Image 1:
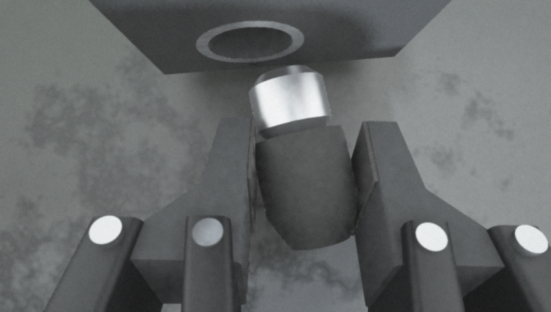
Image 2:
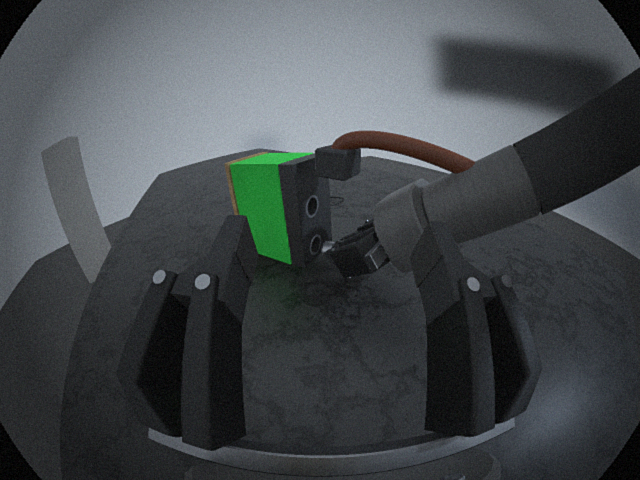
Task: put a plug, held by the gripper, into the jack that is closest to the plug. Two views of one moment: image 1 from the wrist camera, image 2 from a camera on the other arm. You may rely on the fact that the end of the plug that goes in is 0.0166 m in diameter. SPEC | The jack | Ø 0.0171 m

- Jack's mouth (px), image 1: (250, 44)
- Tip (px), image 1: (283, 74)
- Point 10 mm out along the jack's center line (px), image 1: (254, 93)
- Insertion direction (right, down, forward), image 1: [-0.08, -0.99, 0.06]
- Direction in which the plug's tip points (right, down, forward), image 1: [-0.21, -0.98, 0.06]
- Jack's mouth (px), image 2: (315, 244)
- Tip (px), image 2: (323, 248)
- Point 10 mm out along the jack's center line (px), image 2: (324, 246)
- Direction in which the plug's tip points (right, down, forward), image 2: [-0.92, -0.14, 0.37]
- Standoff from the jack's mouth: 0.0048 m
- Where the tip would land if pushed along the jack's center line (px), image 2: (319, 247)
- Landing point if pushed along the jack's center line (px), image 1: (281, 53)

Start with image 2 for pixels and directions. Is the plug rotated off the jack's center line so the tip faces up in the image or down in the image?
Down

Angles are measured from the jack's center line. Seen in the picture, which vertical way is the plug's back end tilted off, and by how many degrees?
Up, 4°

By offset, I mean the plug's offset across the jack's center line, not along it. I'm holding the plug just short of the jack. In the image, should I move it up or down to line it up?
up

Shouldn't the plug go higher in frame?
Yes

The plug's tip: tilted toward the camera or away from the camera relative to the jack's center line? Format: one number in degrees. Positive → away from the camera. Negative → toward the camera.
-6

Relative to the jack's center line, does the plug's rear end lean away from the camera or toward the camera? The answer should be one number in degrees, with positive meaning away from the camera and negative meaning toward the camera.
6

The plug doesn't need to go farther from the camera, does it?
No, it doesn't.

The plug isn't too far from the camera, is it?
Yes, it is.
